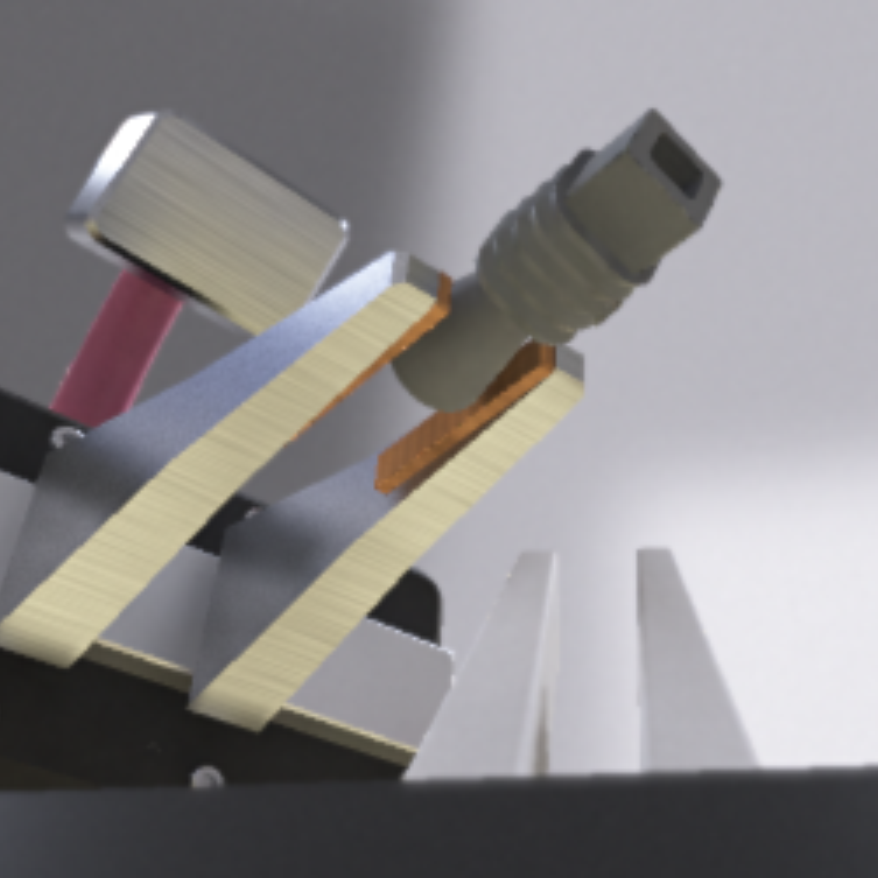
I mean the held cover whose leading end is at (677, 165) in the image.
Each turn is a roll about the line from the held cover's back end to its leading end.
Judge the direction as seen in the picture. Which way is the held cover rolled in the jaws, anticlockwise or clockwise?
Clockwise
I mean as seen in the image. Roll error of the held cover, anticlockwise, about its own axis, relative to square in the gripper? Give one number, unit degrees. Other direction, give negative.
-22.5
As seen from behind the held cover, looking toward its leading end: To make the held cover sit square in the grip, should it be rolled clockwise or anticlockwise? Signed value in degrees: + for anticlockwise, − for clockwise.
-22.5
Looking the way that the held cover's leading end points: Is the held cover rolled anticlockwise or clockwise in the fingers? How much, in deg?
22.5 deg anticlockwise
